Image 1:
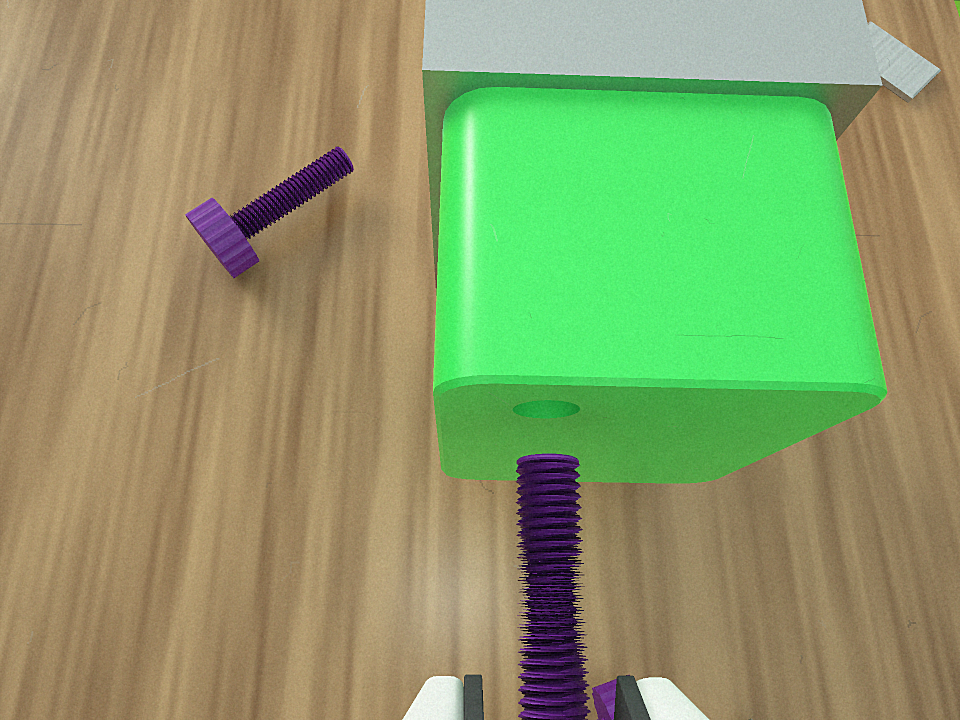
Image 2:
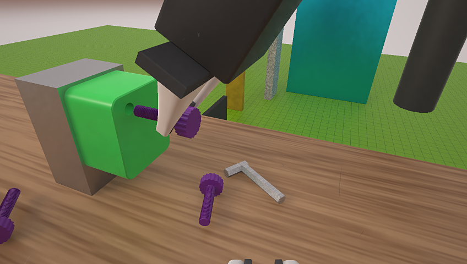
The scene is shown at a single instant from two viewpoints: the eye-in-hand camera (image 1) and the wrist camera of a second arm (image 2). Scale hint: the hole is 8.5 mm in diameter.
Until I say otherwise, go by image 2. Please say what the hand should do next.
It's lined up and straight, so push it straight in.
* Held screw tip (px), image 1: [547, 459]
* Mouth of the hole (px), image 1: [546, 409]
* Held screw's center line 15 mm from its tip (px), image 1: [550, 588]
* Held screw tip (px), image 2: [137, 110]
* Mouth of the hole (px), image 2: [129, 108]
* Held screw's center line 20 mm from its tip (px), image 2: [162, 116]
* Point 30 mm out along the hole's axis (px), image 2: [167, 117]
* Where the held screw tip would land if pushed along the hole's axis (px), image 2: [129, 108]
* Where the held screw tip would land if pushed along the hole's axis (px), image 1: [546, 409]
